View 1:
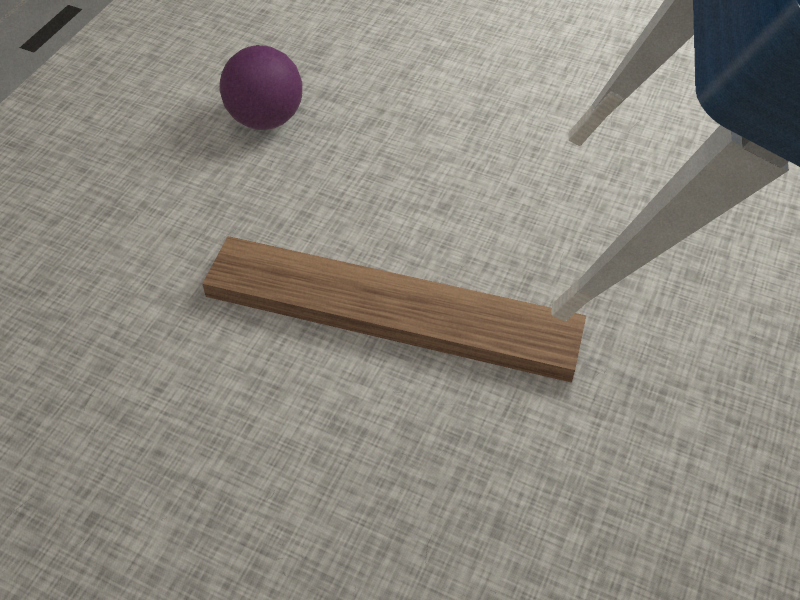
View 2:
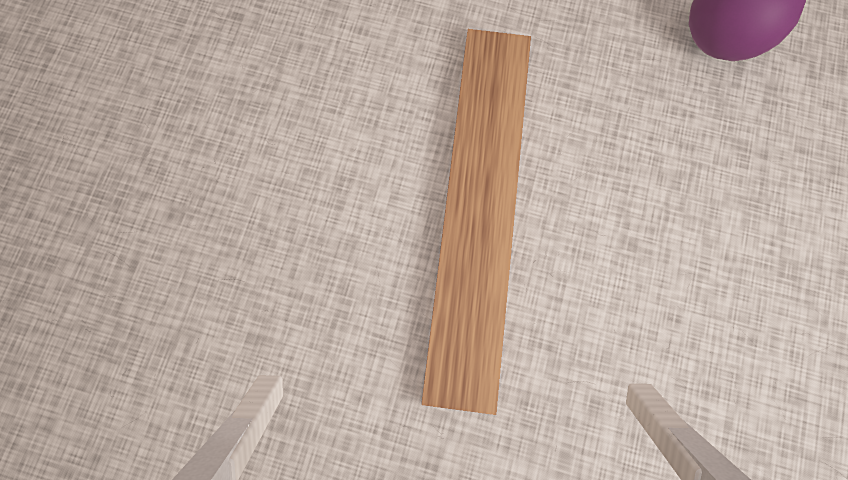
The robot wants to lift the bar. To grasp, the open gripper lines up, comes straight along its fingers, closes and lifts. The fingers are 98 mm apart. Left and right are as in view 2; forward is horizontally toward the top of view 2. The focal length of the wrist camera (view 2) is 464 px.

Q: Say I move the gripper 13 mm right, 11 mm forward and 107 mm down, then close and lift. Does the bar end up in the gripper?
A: Yes.
